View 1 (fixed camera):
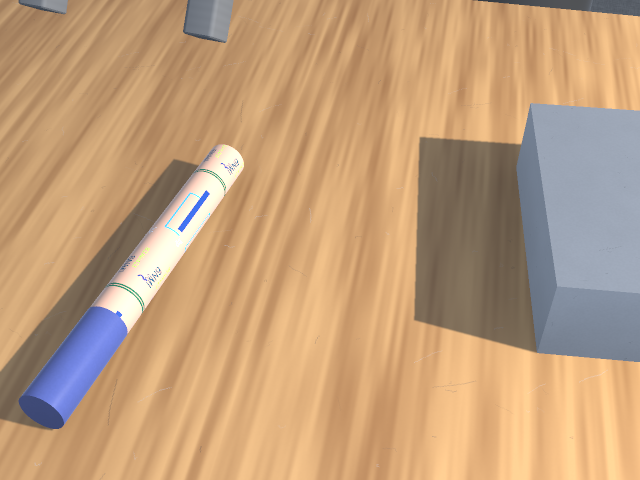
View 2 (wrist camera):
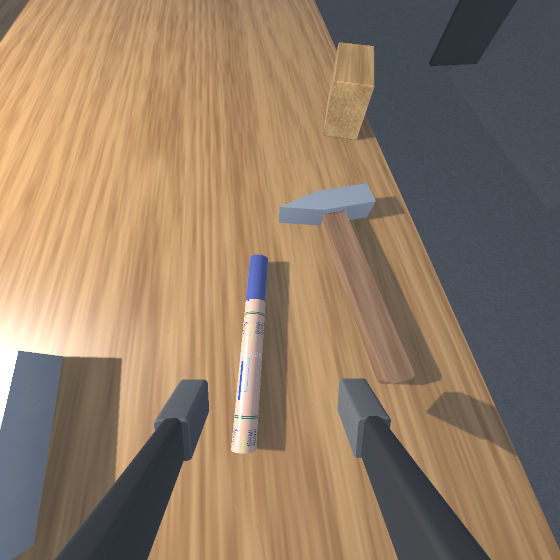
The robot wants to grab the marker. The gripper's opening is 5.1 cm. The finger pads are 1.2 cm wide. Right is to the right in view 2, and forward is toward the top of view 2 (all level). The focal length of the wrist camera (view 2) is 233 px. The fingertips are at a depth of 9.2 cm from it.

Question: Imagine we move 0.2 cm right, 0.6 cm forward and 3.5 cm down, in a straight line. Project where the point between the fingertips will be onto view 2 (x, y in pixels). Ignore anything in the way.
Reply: (276, 380)

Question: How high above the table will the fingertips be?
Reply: 5.2 cm

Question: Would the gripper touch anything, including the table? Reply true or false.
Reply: false

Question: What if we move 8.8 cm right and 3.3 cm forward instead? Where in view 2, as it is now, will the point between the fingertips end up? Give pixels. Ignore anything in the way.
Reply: (466, 314)

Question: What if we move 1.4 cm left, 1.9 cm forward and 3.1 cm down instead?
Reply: (247, 353)

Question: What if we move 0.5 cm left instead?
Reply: (262, 395)

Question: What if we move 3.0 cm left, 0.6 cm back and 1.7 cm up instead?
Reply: (177, 418)
